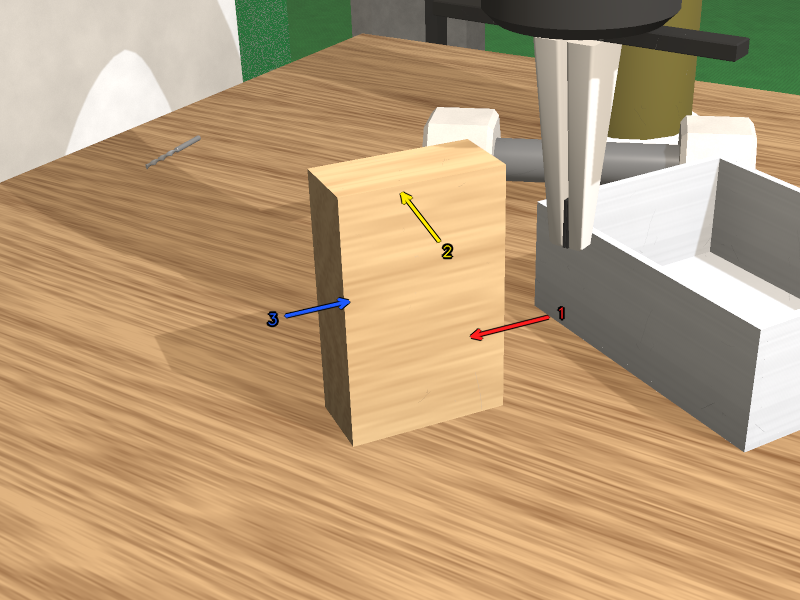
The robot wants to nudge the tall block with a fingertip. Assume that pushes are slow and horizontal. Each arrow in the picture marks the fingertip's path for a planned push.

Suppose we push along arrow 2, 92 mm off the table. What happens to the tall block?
It starts to tip over.
